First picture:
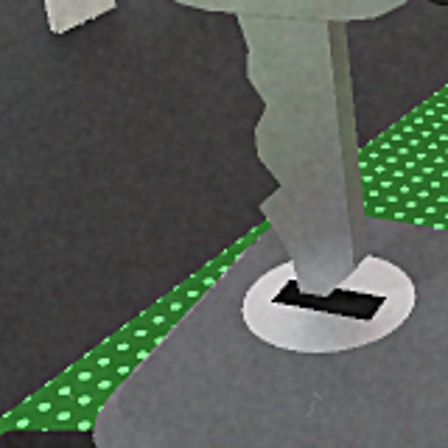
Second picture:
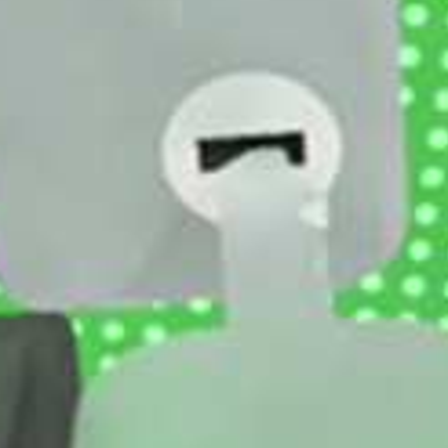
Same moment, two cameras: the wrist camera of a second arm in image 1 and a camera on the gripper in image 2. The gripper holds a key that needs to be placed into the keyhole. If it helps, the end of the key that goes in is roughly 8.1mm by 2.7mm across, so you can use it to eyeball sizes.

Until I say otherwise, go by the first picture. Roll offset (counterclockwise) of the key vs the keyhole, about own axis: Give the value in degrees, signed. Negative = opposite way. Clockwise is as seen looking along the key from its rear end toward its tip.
-1
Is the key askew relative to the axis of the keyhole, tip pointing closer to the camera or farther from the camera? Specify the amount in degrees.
2° closer
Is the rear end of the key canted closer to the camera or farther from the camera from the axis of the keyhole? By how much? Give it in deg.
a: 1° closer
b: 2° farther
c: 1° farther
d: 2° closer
b
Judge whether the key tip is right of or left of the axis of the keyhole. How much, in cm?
0.05 cm left
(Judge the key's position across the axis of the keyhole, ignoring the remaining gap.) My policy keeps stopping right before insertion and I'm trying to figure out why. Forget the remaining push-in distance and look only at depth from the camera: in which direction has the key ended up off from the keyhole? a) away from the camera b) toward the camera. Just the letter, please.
a
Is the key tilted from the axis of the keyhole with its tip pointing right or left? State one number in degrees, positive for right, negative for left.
1
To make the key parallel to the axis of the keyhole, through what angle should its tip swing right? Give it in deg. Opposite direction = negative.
-1
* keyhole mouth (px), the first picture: [328, 300]
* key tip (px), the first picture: [320, 286]
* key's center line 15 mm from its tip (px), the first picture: [300, 120]
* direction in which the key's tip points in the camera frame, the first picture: [0.09, 0.88, 0.46]
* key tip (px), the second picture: [267, 164]
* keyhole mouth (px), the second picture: [251, 152]
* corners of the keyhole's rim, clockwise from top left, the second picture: [194, 137], [305, 128], [308, 166], [198, 175]
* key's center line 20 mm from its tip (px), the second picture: [285, 310]
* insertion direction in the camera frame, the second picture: [-0.02, -0.40, 0.92]
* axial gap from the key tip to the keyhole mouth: 0.05 cm
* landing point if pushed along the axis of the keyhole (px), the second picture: [267, 161]
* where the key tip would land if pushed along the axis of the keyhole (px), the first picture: [321, 291]
